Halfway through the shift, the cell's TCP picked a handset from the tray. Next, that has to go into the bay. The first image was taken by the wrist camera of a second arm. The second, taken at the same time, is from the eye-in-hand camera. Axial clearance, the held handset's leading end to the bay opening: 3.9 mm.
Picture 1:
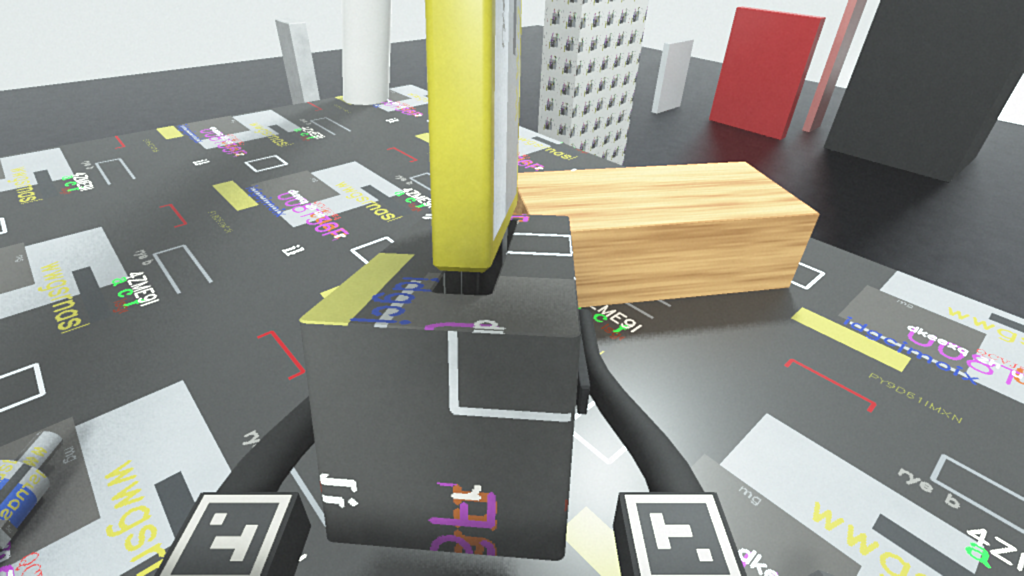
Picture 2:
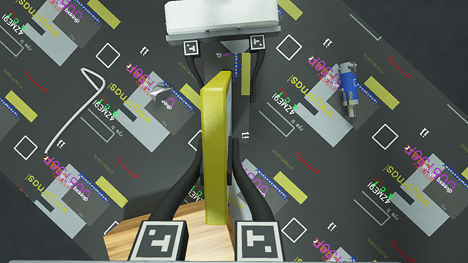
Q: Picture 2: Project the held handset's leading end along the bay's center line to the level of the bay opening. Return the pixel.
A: (226, 104)

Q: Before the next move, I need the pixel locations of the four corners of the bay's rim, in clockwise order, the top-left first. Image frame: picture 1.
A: (481, 217), (518, 218), (490, 295), (429, 292)

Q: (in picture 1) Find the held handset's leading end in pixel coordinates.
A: (485, 230)

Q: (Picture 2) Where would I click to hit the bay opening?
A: (226, 104)

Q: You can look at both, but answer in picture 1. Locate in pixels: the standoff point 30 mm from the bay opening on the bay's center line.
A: (485, 119)

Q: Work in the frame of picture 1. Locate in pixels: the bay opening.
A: (485, 246)

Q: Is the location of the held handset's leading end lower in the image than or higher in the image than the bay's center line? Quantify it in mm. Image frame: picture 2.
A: 0.0 mm

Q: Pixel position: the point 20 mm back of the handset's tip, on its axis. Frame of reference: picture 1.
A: (485, 146)

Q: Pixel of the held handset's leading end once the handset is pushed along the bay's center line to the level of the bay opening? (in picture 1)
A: (485, 246)

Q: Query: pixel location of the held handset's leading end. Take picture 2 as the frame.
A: (226, 105)

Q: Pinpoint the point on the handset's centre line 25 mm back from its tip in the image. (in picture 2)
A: (225, 110)

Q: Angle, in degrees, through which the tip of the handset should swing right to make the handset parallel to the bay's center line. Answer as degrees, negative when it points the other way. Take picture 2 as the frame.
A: 0

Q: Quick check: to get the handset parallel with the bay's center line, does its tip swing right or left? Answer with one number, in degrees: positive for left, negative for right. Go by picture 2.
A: 0

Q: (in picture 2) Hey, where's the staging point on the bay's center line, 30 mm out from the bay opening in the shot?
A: (225, 111)

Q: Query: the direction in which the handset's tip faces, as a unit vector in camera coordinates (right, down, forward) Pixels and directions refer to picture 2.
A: [0.00, -0.30, 0.96]
